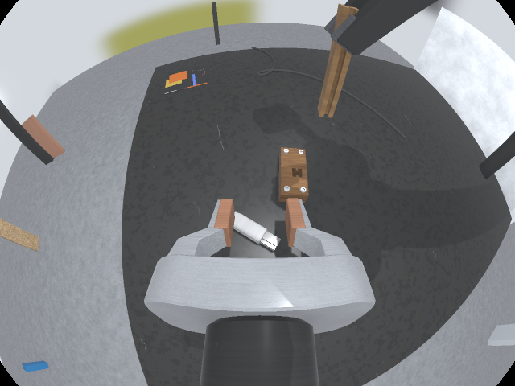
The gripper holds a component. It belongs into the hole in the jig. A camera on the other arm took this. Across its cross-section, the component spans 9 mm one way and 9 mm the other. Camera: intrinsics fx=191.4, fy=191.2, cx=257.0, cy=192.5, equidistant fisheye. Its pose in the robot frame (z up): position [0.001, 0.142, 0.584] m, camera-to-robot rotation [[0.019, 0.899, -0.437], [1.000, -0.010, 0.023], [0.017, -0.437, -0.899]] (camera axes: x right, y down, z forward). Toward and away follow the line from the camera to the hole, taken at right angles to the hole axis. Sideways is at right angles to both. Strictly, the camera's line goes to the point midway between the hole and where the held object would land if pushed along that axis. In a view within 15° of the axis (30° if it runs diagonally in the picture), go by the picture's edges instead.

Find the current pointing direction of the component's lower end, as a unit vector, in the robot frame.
[-0.02, 0.06, -1.00]
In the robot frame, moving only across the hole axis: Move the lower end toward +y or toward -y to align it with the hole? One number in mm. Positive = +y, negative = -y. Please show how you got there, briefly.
Move to the right ≈ -4.3 mm, along [0.42, 0.91, 0.00]
Move further from the camera ≈ 0.9 mm, along [-0.91, 0.42, 0.00]
y: -4.3 × 0.91 + 0.9 × 0.42 = -3.5 mm
Answer: -3.5
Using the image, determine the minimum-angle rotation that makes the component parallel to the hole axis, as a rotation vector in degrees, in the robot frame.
[-4, -1, 0]
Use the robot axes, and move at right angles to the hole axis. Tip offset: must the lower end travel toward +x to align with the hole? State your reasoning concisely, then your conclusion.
Move to the right ≈ -4.3 mm, along [0.42, 0.91, 0.00]
Move further from the camera ≈ 0.9 mm, along [-0.91, 0.42, 0.00]
x: -4.3 × 0.42 + 0.9 × -0.91 = -2.6 mm
Answer: no
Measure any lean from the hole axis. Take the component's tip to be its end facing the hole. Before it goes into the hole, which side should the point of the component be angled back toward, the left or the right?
It should be angled back toward the left.
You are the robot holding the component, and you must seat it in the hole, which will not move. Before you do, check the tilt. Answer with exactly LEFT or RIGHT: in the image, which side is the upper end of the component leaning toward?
LEFT
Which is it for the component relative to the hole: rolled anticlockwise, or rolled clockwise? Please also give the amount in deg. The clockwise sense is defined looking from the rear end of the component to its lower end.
Unclear from this view: probably between 8 deg clockwise and 24 deg anticlockwise. I'd look again from closer, or from another side.
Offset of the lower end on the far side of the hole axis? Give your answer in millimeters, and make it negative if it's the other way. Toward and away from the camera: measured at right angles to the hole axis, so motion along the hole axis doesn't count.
-0.9
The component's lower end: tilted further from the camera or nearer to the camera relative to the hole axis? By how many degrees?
2 deg further
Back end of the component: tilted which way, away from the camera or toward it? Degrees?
Toward the camera, 2°
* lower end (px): (324, 112)
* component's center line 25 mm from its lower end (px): (333, 82)
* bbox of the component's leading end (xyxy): [317, 107, 332, 117]
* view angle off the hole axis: 34 deg
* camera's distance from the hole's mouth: 19.3 cm
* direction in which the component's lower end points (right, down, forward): [0.04, 0.42, 0.91]
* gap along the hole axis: 80.7 mm
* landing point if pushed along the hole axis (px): (300, 174)
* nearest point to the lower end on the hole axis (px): (318, 109)
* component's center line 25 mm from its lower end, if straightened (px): (335, 81)
